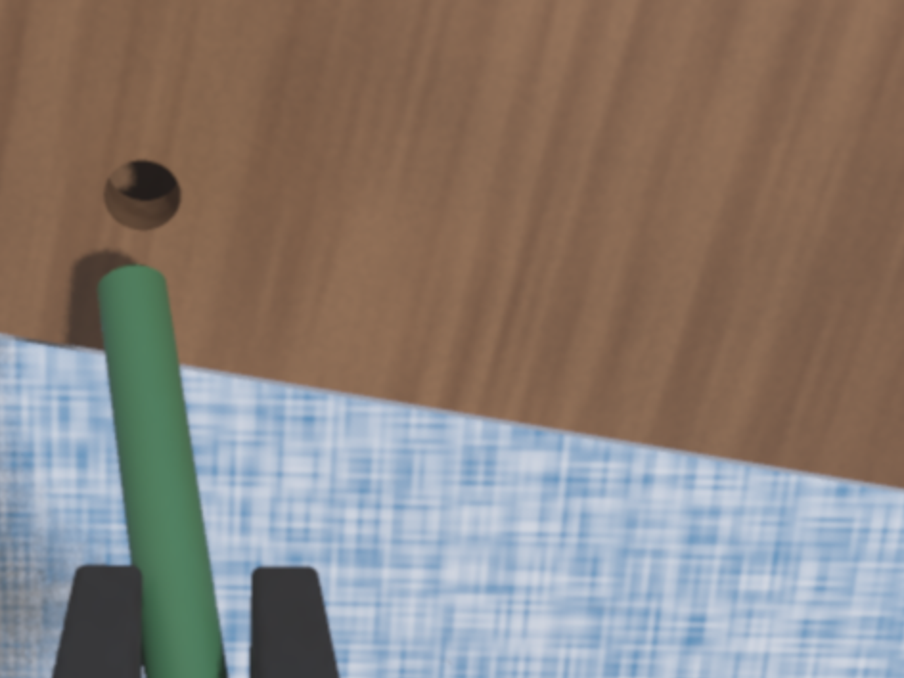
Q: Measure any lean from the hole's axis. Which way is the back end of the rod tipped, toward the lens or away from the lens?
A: Away from the lens
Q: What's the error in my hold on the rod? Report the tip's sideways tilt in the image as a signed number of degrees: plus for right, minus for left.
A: -11°
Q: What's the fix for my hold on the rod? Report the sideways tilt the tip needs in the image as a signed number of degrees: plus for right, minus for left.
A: 11°
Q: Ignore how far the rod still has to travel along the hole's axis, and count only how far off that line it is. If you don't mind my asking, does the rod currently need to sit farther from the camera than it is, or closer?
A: closer
